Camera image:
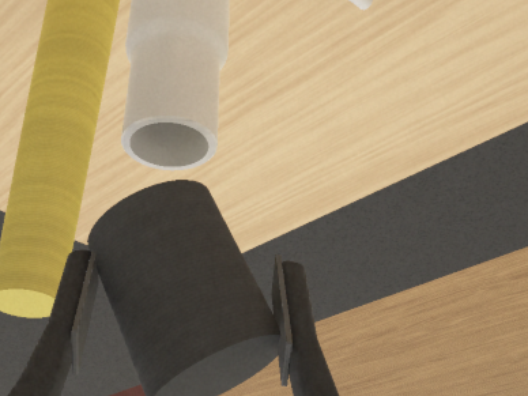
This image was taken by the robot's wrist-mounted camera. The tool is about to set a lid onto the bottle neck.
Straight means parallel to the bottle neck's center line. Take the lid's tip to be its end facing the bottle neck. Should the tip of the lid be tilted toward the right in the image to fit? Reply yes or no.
yes

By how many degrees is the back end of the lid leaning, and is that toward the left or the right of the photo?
26.5°, toward the right.

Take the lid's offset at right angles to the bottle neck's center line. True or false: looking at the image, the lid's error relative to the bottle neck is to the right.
False

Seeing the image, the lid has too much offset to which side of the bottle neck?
The left
